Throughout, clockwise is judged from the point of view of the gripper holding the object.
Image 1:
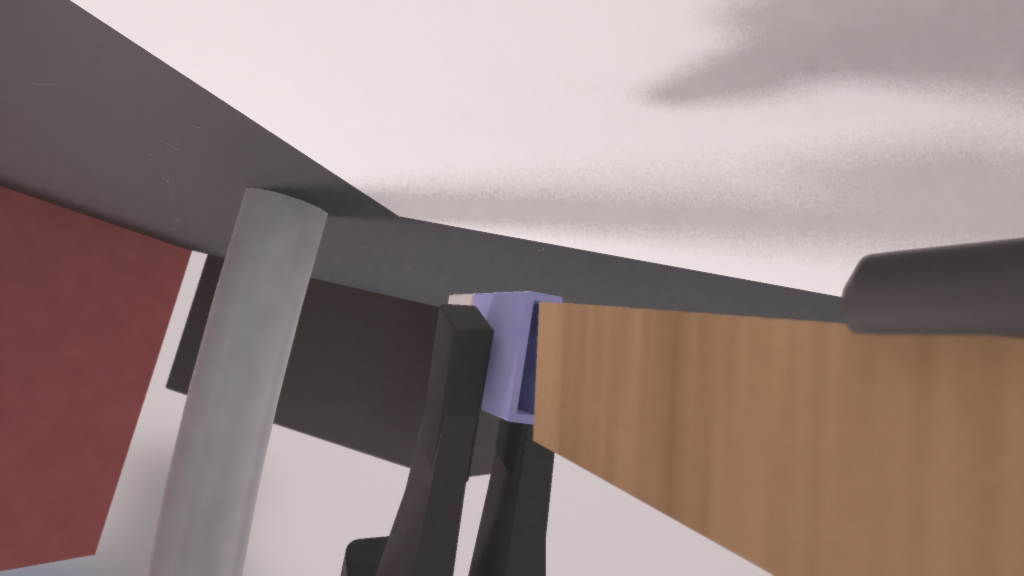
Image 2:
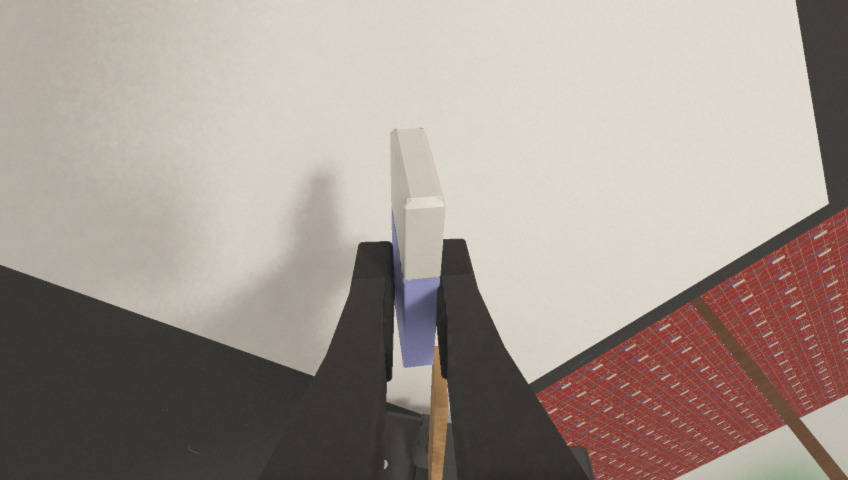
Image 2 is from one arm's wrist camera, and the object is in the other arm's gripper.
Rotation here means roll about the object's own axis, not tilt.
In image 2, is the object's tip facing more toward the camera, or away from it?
toward
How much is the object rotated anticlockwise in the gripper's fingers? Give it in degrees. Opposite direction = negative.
-9
